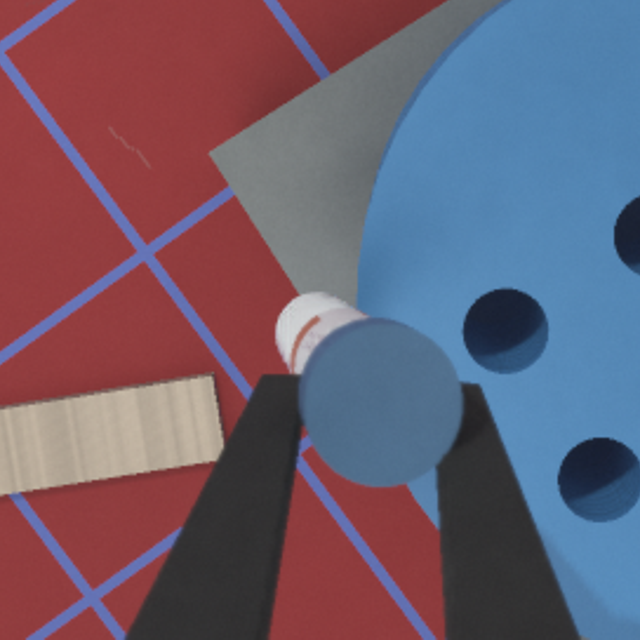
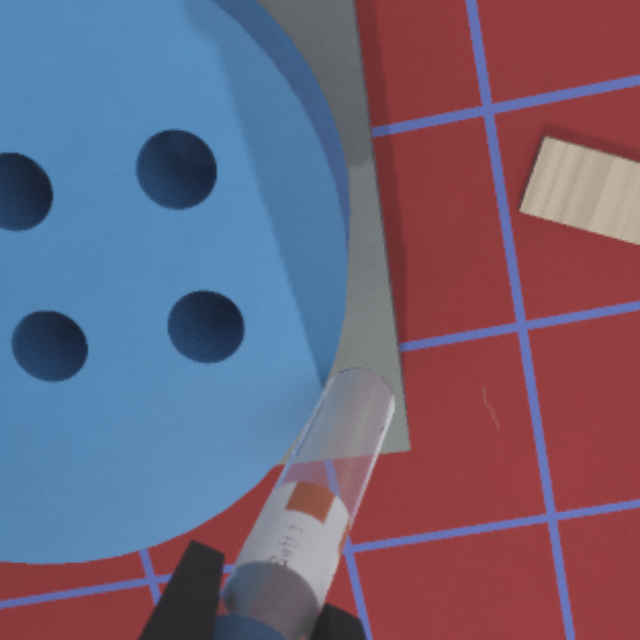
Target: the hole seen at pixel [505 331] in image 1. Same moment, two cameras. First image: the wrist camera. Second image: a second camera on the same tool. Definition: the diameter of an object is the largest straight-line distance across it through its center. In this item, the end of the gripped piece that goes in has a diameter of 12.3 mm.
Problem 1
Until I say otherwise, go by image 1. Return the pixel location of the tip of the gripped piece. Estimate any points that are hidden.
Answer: [316, 332]
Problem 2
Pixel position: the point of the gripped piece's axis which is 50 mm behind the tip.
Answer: [352, 371]
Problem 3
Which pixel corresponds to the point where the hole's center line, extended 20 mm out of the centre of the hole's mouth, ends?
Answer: [517, 364]
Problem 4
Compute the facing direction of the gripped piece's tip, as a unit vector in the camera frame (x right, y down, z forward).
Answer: [-0.17, 0.11, 0.98]
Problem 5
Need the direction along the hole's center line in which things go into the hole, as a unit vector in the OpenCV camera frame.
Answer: [-0.01, -0.03, 1.00]
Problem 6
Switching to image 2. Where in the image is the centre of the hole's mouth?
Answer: [205, 327]
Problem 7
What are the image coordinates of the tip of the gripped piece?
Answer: [360, 397]
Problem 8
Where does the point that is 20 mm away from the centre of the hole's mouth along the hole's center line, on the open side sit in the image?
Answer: [188, 372]
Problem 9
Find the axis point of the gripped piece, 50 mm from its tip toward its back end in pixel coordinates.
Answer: [284, 570]
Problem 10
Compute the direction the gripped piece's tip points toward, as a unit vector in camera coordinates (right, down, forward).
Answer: [0.23, -0.38, 0.89]
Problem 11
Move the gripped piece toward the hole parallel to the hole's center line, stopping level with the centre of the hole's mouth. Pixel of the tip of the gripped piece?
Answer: [360, 395]
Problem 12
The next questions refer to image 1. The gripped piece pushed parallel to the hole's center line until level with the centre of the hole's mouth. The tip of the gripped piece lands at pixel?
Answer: [316, 330]
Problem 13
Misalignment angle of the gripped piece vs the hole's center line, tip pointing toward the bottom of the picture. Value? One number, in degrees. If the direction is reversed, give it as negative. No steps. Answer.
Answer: 8
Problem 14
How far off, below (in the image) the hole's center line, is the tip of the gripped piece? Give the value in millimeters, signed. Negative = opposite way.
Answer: 0
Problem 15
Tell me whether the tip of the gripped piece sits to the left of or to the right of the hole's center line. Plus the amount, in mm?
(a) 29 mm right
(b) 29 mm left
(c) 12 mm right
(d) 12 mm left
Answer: b
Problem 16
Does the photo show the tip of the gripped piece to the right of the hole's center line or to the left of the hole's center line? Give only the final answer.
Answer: left
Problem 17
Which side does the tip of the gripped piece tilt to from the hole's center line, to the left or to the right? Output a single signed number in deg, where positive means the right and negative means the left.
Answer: -9
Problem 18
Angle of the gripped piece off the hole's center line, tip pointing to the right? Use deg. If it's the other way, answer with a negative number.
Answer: -9
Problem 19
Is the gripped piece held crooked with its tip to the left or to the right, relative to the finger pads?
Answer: left
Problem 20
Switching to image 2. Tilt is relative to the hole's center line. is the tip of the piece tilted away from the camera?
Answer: no
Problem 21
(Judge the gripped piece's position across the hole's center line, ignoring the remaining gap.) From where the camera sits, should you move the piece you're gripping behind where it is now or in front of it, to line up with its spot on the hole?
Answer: In front
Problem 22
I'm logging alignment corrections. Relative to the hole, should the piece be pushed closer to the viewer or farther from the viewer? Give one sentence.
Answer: It should be pushed closer to the viewer.
